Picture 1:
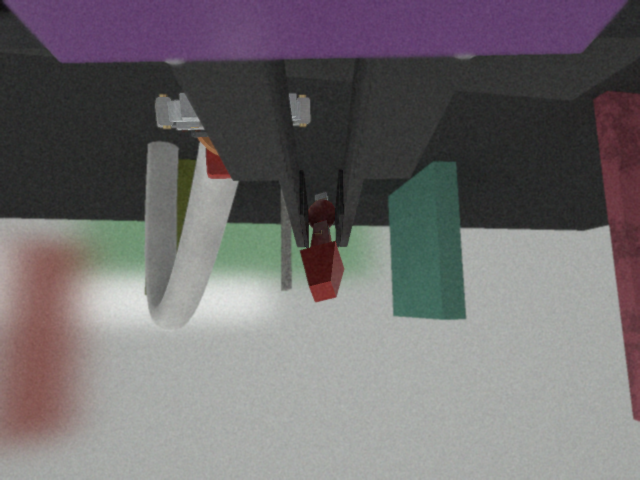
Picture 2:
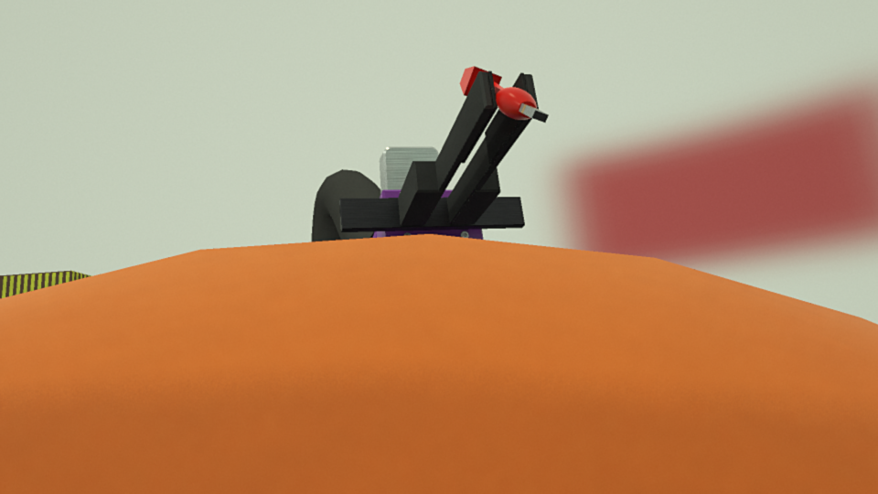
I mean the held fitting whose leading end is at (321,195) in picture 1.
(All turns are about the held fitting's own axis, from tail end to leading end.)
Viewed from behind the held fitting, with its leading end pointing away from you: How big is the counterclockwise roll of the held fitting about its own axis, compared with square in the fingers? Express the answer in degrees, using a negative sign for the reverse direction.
16
